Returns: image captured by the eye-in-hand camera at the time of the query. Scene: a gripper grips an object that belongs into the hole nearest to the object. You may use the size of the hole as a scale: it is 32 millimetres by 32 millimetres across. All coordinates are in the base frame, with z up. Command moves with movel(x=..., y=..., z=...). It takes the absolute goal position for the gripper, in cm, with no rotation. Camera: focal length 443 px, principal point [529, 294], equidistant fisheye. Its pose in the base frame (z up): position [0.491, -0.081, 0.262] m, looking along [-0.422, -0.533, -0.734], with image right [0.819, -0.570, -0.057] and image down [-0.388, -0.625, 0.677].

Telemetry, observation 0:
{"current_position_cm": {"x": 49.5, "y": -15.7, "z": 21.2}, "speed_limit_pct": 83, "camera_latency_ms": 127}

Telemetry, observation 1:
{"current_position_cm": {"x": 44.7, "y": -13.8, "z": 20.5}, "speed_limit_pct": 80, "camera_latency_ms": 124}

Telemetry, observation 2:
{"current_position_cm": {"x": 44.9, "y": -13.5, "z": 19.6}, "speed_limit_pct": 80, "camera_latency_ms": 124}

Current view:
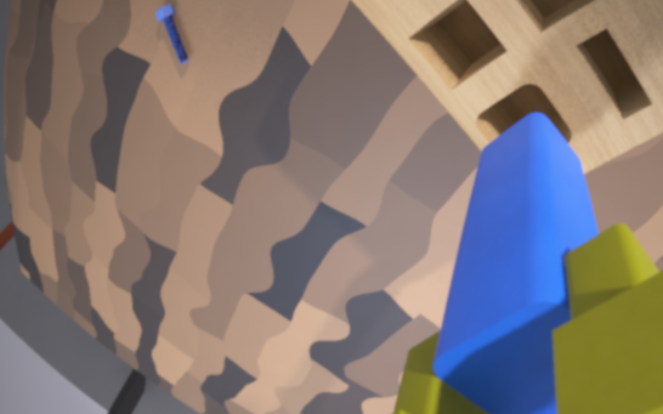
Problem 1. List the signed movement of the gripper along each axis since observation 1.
{"x": 0.2, "y": 0.3, "z": -0.9}

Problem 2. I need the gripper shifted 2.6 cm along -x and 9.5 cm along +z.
movel(x=42.3, y=-13.5, z=29.1)
